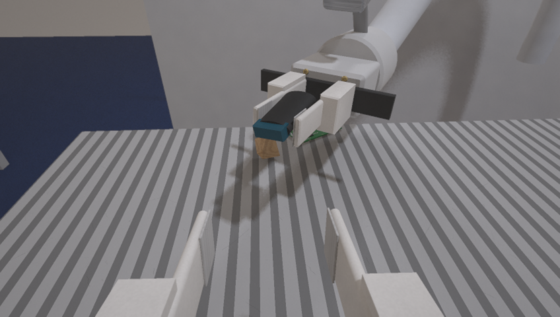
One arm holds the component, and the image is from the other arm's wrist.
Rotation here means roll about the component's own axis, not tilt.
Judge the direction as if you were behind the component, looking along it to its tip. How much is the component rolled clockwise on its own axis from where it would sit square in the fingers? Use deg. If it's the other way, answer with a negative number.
8
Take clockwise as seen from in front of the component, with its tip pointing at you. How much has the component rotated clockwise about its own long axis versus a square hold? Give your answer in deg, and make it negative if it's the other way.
-8
